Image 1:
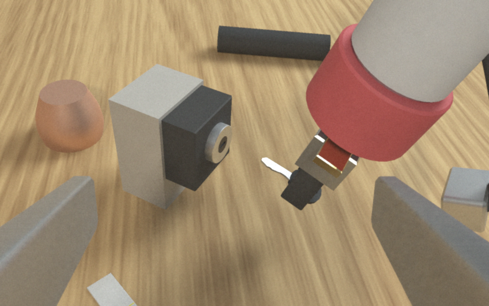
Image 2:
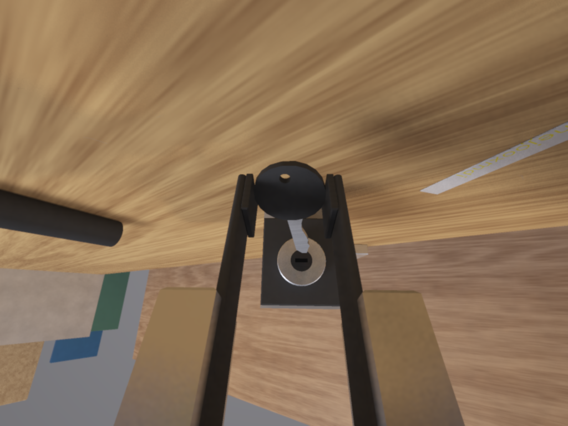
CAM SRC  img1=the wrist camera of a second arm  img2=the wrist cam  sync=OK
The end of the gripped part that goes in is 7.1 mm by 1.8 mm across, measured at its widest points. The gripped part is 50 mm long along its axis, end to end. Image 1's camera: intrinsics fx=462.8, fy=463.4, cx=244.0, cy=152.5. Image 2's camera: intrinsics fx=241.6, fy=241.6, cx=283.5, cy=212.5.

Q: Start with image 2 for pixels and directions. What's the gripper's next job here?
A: Swing the gripped part's back end 11° right and 26° toward the bottom of the picture, pivoting on its leading end. Then slide it straight in.
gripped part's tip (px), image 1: (261, 159)
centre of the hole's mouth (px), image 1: (222, 144)
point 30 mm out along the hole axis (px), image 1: (259, 159)
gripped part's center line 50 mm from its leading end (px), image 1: (319, 195)
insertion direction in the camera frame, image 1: [-0.88, -0.35, 0.31]
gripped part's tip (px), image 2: (304, 251)
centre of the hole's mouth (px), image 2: (301, 260)
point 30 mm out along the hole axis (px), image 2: (304, 251)
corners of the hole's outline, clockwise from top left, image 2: (295, 258), (307, 258), (307, 262), (295, 262)
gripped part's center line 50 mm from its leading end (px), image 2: (282, 164)
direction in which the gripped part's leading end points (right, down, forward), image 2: [0.21, 0.70, 0.69]
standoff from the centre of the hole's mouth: 31.4 mm
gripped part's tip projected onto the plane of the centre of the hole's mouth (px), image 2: (301, 260)
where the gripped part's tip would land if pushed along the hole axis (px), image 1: (222, 144)
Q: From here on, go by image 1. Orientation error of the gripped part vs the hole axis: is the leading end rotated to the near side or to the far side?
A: near side
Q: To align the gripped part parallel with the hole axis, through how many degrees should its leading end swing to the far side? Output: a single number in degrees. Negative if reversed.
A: 27
